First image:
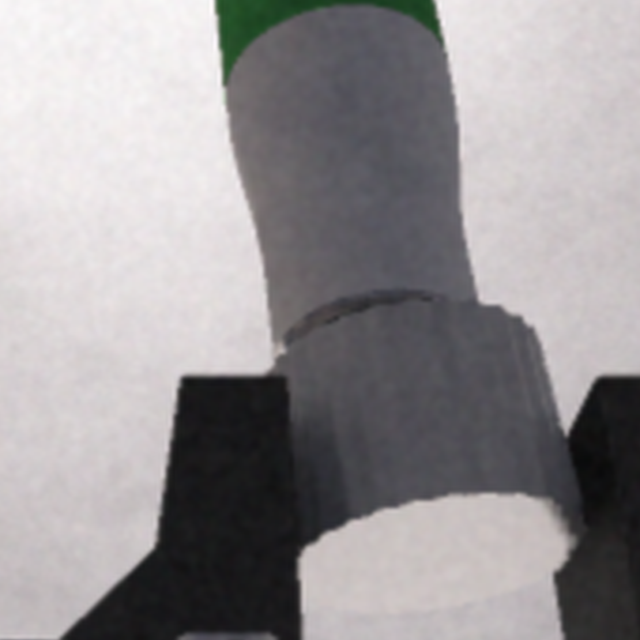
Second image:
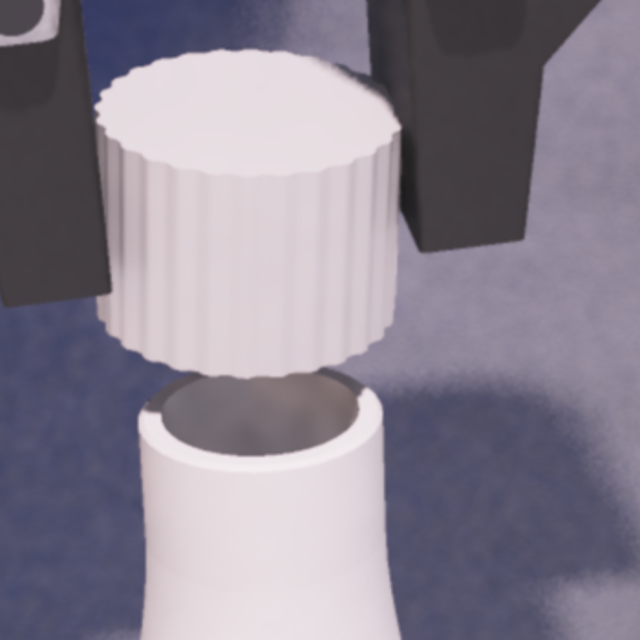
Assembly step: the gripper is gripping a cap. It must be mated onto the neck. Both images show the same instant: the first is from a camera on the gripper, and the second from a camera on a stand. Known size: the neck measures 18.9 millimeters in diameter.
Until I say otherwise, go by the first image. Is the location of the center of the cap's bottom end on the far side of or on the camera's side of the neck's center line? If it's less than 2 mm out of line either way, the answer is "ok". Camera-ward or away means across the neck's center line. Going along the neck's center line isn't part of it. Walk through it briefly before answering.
The first image: leading end at (399, 373), neck at (380, 355)
The second image: leading end at (246, 304), neck at (260, 411)
Let g be the gap along the axis, d the offset away from the first image's camera, and s the offset to the right in the first image
s ≈ 1.4 mm
In the first image it looks 1.7 mm out along the axis: 0.83 g + 0.56 d = 1.7
In the second image it looks 8.5 mm out along the axis: 0.9 g - 0.42 d + 0.15 s = 8.5
Solving: g = 6.3 mm, d = -6.3 mm
So: Camera's side
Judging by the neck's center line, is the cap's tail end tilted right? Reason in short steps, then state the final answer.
Leading end at (399, 373)
10 mm back along its center line: (421, 480)
If it were straight, that would be at (417, 476)
The difference has a component of 3.7 px right
At about 12.59 px/mm, that's 3.7 / 12.59 = 0.3 mm
Its tail end leans asin(0.3 / 10) = 2° that way, so its leading end points left
So: Yes
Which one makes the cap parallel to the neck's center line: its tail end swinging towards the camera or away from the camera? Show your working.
If it were straight, the cap would be seen about 57° from end-on
It's seen about 62° from end-on
Its tail end leans 62 - 57 = 5° away from the camera, so its leading end points towards the camera
So: Towards
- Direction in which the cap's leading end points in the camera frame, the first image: [-0.09, -0.86, 0.50]
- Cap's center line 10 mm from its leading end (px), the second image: (248, 190)
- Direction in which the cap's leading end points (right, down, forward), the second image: [-0.03, 0.90, 0.44]
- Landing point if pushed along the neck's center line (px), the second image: (249, 375)
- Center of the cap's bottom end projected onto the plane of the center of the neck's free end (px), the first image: (389, 313)
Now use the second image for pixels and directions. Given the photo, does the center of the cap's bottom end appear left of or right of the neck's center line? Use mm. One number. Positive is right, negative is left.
-0.8
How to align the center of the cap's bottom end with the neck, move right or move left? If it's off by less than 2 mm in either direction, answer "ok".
ok
